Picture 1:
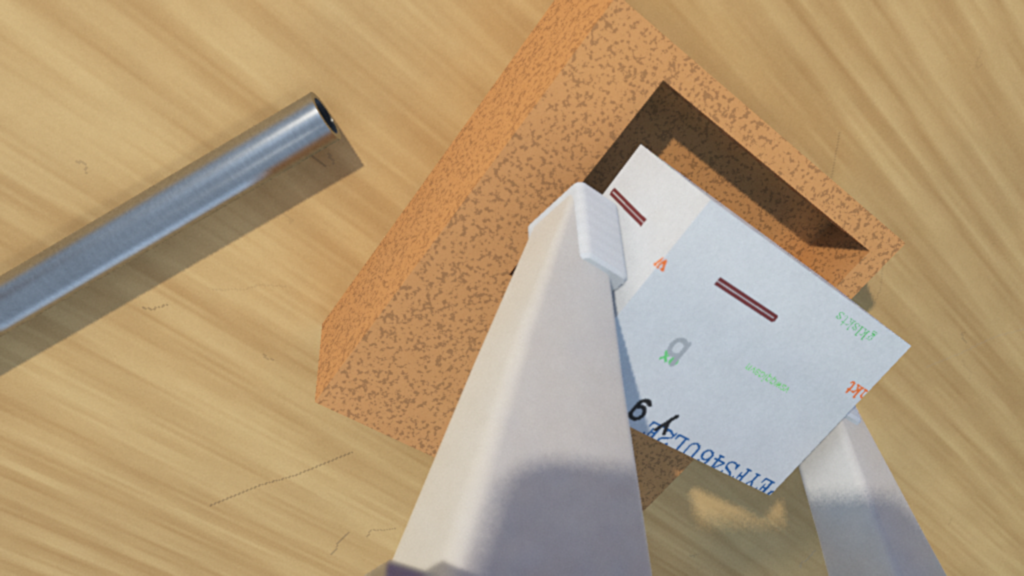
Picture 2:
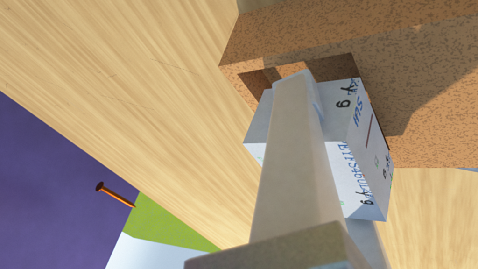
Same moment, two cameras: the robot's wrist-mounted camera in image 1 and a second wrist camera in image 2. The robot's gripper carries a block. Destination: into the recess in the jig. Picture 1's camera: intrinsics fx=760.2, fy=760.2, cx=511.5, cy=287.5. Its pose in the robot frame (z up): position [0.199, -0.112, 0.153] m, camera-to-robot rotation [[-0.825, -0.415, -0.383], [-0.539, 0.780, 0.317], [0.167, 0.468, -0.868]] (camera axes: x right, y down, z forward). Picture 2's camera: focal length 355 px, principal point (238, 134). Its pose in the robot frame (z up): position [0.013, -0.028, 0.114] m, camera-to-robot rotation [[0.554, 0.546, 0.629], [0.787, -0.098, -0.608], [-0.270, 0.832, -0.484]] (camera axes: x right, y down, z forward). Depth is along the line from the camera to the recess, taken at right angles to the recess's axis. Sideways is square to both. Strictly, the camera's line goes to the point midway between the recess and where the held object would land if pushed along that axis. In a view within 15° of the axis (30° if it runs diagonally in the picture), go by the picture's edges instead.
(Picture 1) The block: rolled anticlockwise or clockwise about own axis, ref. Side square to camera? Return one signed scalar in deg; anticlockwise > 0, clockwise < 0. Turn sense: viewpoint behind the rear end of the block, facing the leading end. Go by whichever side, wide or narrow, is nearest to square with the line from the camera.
12.5
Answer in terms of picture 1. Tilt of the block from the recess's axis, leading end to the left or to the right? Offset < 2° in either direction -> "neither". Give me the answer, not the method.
Left
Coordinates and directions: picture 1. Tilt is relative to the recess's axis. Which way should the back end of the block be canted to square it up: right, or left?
It should be canted left.
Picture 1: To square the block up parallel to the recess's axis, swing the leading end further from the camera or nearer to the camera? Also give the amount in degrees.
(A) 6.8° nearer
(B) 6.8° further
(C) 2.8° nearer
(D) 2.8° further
D
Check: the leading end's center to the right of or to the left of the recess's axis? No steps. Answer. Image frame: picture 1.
Left
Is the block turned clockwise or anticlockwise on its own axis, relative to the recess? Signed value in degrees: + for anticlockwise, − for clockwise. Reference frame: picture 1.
0.9
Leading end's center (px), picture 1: (677, 293)
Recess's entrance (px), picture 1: (696, 262)
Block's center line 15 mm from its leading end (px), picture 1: (714, 334)
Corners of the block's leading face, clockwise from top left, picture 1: (640, 144), (823, 278), (706, 411), (516, 309)
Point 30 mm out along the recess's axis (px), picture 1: (768, 345)
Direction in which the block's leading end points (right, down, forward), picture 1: [-0.24, -0.46, 0.85]
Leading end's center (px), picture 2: (331, 128)
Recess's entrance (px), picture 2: (317, 114)
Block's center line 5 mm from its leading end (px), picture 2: (329, 139)
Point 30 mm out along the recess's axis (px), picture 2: (303, 181)
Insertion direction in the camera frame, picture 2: [0.27, -0.83, 0.48]
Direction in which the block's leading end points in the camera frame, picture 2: [0.33, -0.80, 0.50]
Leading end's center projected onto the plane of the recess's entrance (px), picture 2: (334, 116)
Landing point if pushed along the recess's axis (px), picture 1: (666, 278)
